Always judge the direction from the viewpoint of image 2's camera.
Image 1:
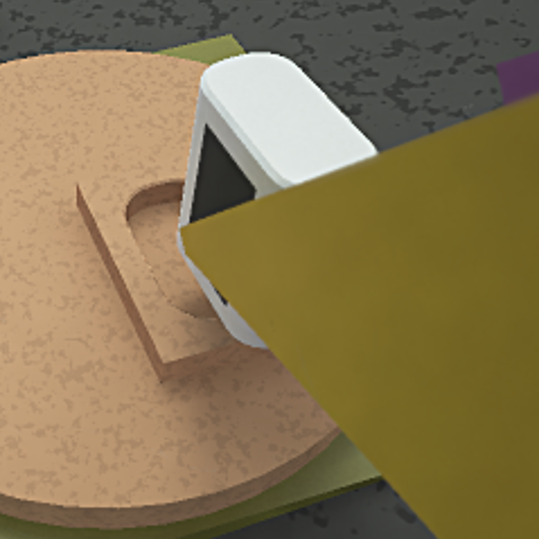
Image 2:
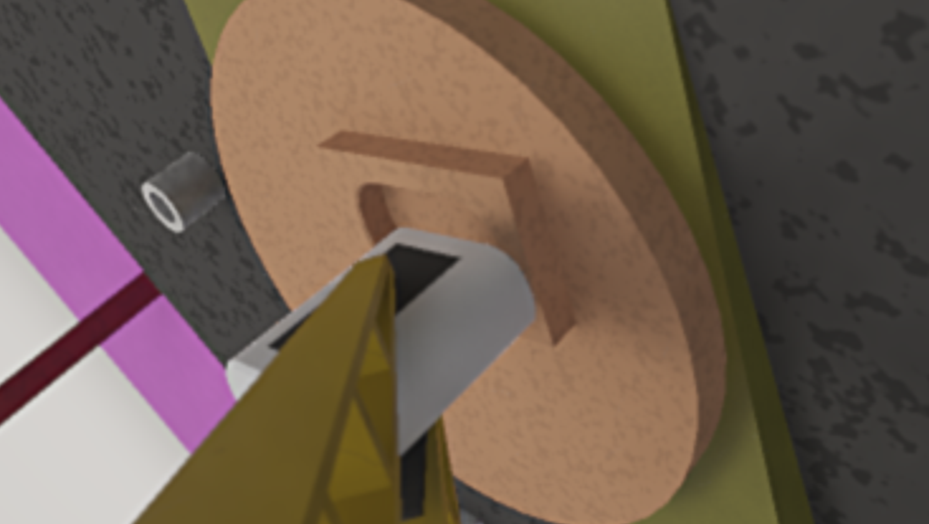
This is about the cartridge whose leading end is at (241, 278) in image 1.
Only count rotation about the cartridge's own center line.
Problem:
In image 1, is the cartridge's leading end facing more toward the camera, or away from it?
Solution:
away
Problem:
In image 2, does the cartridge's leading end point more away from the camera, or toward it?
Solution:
away
